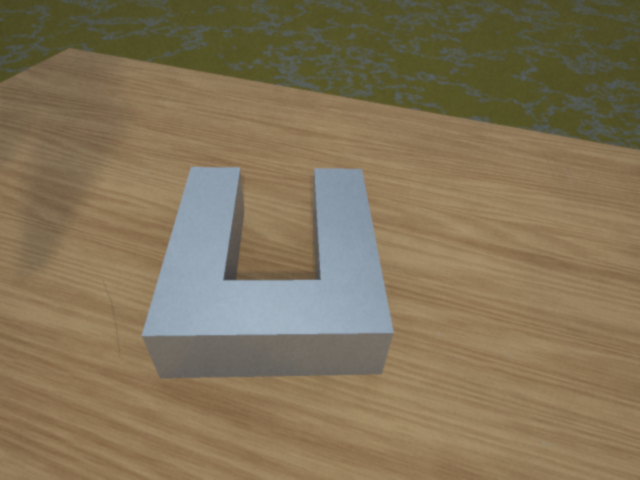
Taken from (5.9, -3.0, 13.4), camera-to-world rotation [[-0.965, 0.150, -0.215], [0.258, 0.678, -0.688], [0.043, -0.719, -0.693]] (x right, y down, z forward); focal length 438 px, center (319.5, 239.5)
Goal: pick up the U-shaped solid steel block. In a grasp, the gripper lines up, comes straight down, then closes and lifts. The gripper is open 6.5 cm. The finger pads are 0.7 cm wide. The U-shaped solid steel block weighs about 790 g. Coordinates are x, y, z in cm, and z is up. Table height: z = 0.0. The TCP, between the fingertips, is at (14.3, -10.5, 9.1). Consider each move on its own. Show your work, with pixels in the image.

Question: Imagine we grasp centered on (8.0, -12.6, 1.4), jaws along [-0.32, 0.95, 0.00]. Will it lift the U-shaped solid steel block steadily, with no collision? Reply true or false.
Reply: Open fingertips: (136, 251) and (206, 390)
Their height above the table: 1.4 cm
Way in: clear.
The fingers overlap it by 1.0 cm from their tips.
They meet a corner or a slope.
That's too steep for friction to hold.
Answer: false

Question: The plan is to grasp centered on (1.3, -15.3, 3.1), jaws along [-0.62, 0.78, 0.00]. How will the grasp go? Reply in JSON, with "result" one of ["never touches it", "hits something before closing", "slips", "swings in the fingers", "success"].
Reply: Open fingertips: (275, 163) and (417, 232)
Their height above the table: 3.1 cm
Way in: clear.
Between the pads: nothing. They close 0.7 cm short of it.
Answer: {"result": "never touches it"}
